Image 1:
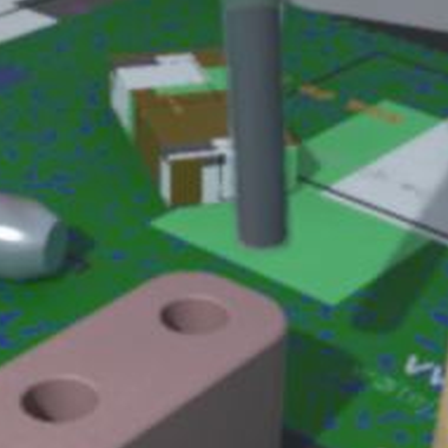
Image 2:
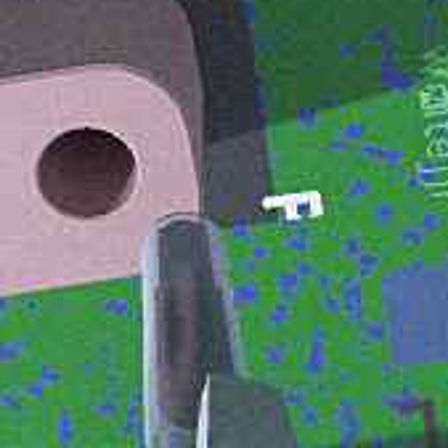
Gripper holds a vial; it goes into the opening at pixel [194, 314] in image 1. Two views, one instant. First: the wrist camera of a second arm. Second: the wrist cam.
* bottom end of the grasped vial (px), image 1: (263, 244)
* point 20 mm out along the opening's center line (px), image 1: (196, 215)
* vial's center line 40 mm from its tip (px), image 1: (252, 20)
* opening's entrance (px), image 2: (88, 174)
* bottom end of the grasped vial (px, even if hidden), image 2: (183, 249)
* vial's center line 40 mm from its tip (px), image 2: (196, 382)
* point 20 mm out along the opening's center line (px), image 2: (78, 250)
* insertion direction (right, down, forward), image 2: [-0.04, -0.35, 0.94]
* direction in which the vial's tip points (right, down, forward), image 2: [-0.07, -0.19, 0.98]
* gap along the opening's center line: 12.0 mm
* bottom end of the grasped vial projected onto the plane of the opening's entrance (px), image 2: (183, 204)
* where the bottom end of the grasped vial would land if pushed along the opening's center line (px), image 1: (260, 302)
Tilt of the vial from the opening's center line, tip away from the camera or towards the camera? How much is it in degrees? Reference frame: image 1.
towards, 8°
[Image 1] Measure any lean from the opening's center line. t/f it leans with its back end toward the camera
false
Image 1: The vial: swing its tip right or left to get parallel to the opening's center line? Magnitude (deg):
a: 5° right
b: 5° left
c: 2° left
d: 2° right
b
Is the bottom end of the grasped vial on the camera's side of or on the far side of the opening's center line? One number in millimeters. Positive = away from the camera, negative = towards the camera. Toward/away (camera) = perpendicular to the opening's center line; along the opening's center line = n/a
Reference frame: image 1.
4.9
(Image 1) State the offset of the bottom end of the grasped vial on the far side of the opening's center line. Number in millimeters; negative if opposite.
4.9
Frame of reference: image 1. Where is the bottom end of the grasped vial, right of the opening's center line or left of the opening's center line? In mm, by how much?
right, 11.8 mm
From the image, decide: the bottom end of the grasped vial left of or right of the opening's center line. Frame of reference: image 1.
right
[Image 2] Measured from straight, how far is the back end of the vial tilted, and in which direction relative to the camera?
10°, toward the camera
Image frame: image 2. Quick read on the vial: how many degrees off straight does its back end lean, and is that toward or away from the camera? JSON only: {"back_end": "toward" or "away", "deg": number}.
{"back_end": "toward", "deg": 10}
